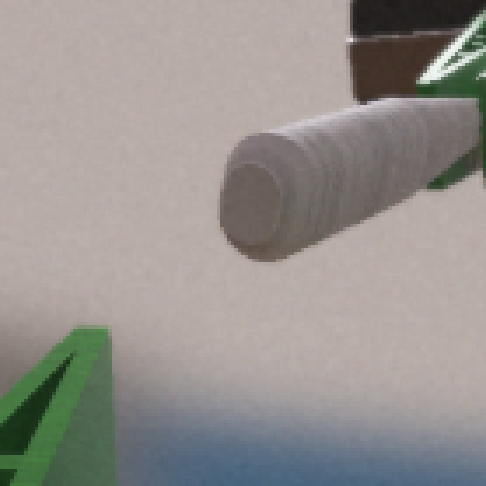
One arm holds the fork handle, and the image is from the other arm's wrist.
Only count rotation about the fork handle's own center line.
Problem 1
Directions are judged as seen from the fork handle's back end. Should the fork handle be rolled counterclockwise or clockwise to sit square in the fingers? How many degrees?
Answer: 18° clockwise
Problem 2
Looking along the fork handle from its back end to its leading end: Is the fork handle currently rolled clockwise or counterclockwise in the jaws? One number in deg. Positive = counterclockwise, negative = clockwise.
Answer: 18
